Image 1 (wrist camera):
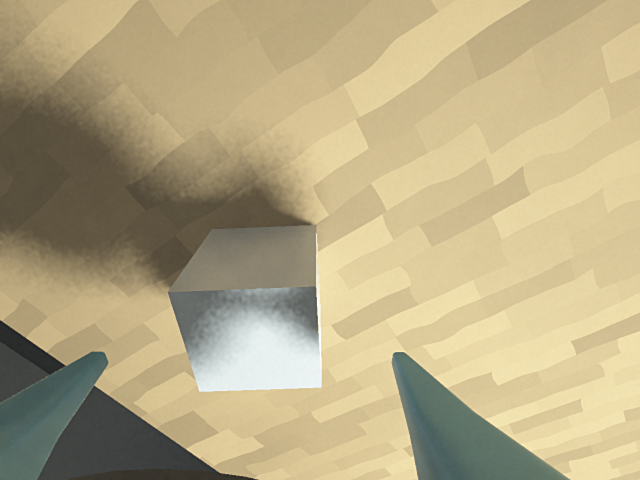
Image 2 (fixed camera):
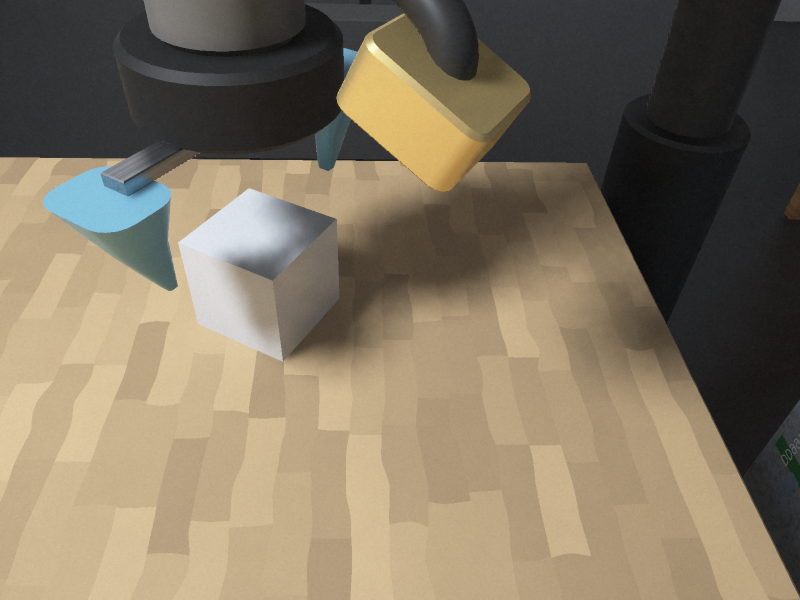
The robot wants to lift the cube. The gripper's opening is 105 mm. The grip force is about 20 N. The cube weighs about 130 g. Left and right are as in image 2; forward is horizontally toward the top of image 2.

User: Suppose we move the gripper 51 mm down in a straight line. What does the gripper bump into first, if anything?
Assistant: Nothing
